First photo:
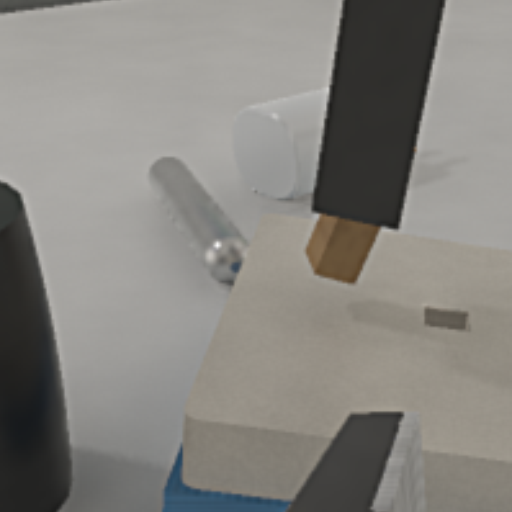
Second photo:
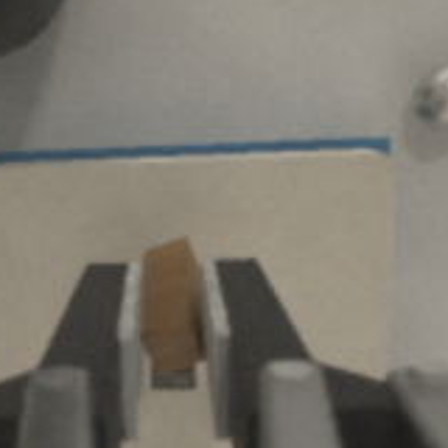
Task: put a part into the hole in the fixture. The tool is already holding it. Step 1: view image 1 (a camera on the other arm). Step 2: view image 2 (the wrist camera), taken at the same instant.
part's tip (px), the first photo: (328, 269)
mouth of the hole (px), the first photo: (446, 318)
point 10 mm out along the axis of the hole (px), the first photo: (454, 273)
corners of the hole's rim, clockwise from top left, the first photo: (424, 305), (468, 312), (469, 331), (424, 324)
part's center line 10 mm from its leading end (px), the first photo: (347, 227)
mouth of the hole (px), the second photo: (174, 370)
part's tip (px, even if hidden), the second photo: (173, 261)
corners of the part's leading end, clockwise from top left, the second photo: (147, 251), (185, 237), (199, 271), (162, 284)
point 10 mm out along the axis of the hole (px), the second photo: (174, 386)
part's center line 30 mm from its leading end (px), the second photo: (173, 345)
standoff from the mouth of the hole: 6.5 mm
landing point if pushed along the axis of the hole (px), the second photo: (173, 254)
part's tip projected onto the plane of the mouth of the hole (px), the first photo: (325, 299)
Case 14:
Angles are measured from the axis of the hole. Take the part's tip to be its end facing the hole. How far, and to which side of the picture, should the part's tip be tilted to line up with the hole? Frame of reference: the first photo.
16° to the right
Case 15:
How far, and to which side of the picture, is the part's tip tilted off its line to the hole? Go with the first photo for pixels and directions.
16° to the left
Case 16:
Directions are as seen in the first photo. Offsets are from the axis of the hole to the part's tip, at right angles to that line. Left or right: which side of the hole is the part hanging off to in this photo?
left
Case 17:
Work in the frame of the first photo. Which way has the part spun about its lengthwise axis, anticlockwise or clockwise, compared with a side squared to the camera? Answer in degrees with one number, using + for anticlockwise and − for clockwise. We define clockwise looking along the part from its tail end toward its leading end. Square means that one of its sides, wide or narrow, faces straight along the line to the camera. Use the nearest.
24
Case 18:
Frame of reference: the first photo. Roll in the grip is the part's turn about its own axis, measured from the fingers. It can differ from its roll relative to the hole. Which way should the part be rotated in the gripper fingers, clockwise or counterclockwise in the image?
Clockwise
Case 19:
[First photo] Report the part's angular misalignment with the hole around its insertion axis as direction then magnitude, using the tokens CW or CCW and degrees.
CCW 20
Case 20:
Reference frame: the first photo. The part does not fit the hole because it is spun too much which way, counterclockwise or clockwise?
counterclockwise
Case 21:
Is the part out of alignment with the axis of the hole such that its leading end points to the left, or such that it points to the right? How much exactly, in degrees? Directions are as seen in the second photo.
right, 1 degree
